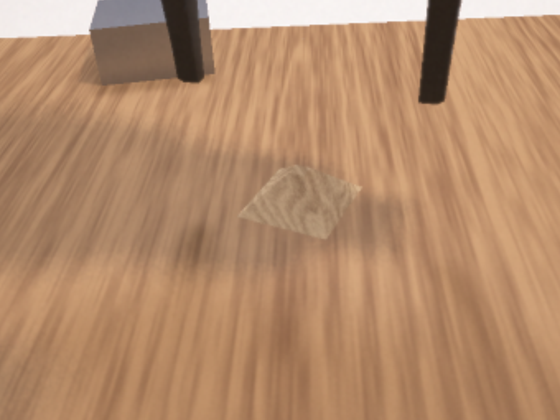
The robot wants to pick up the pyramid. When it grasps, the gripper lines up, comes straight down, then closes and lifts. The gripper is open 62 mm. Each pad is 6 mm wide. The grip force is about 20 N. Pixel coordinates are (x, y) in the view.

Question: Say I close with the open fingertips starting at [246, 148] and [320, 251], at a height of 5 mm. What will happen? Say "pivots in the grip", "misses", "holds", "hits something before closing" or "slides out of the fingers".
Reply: slides out of the fingers
